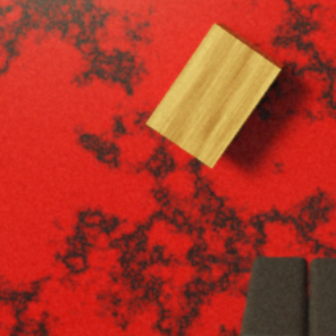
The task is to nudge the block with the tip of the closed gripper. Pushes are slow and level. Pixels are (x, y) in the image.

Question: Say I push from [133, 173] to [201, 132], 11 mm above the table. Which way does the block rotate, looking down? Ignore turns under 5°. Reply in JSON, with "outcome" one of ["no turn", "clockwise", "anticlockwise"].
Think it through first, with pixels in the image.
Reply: In the image, it goes mostly right.
The center of mass is at [217, 93].
The push's line passes below the center of mass.
Pushing right, below the center of mass, turns it counterclockwise.
Answer: {"outcome": "anticlockwise"}
